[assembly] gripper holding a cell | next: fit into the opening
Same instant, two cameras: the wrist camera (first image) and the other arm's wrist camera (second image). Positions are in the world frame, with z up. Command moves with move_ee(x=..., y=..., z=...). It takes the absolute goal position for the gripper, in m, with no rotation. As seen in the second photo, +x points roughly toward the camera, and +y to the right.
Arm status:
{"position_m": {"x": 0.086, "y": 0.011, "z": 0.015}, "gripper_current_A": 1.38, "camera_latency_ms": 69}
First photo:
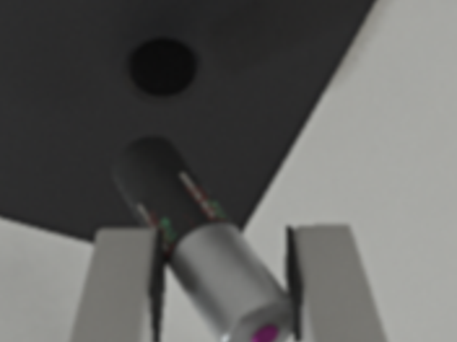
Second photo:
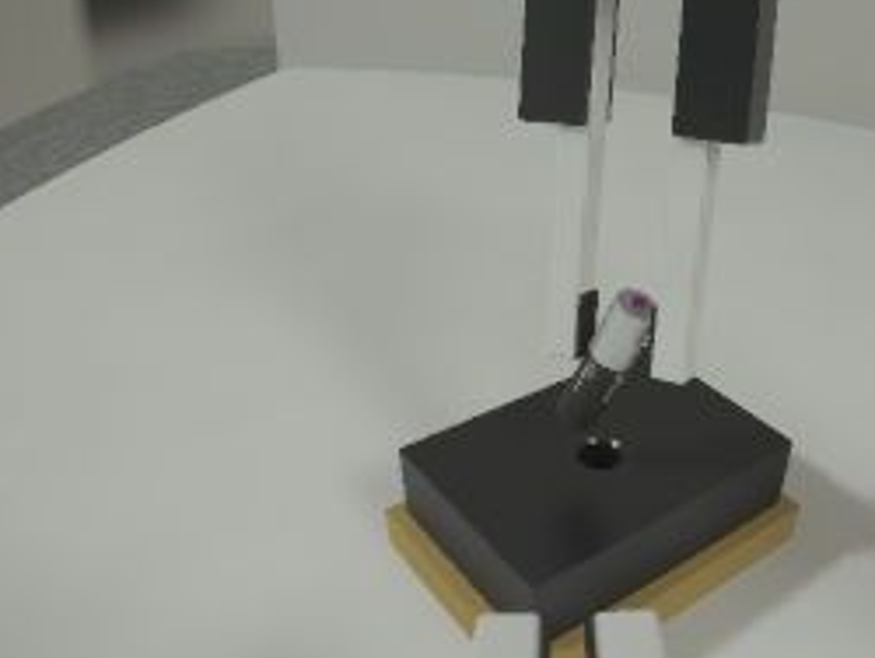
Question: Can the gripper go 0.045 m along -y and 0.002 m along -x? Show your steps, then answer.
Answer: Now at {"x": 0.086, "y": 0.011, "z": 0.015}
Move by {"x": -0.002, "y": -0.045, "z": 0.000}
x: 0.086 - 0.002 = 0.084
y: 0.011 - 0.045 = -0.034
z: 0.015 + 0.000 = 0.015
Answer: move_ee(x=0.084, y=-0.034, z=0.015)
